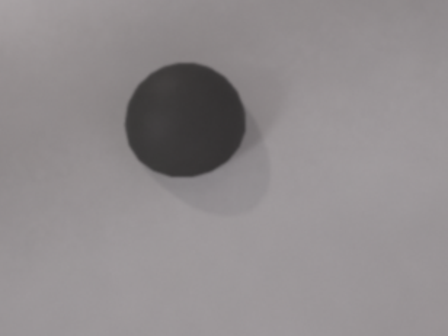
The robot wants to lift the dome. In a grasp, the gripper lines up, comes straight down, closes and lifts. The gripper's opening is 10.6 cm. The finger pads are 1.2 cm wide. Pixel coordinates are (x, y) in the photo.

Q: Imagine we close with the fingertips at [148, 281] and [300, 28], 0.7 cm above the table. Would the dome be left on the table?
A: Yes
